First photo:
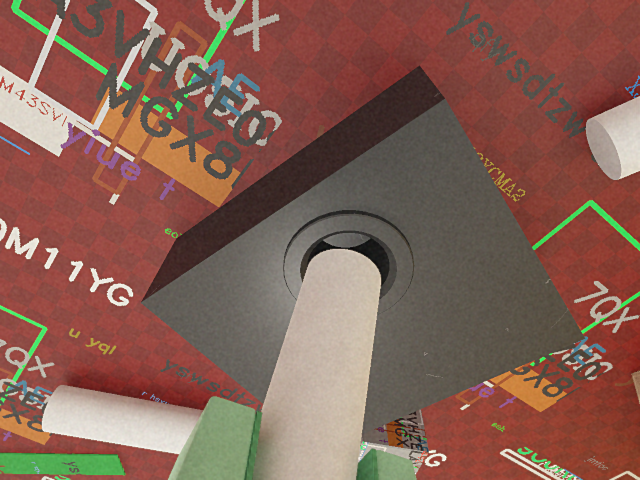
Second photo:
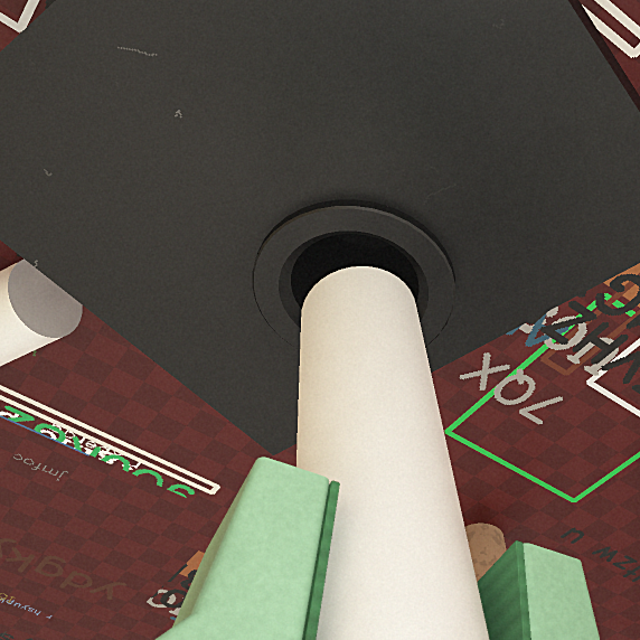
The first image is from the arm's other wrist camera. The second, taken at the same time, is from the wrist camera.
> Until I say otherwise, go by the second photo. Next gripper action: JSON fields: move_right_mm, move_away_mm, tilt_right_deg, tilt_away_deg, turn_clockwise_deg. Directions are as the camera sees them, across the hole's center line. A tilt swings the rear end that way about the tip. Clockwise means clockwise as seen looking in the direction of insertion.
{"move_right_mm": -1.9, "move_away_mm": -1.1, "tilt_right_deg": -8, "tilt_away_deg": 8, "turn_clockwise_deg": 0}
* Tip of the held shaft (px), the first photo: (343, 278)
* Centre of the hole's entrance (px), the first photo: (348, 272)
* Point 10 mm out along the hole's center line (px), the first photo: (349, 292)
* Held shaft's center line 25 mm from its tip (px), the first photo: (328, 345)
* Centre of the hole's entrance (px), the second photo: (353, 293)
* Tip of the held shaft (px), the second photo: (359, 316)
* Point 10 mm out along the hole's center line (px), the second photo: (347, 327)
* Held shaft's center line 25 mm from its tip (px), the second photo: (367, 403)
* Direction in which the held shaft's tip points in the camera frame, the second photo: [-0.15, -0.44, 0.89]
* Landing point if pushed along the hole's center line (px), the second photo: (362, 299)
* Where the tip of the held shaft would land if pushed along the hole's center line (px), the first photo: (343, 268)
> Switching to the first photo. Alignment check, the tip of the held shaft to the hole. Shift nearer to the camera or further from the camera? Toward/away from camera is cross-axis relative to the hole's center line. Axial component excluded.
Further
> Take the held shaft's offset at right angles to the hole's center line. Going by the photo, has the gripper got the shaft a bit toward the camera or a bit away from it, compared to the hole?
A bit toward the camera, 1.6 mm.
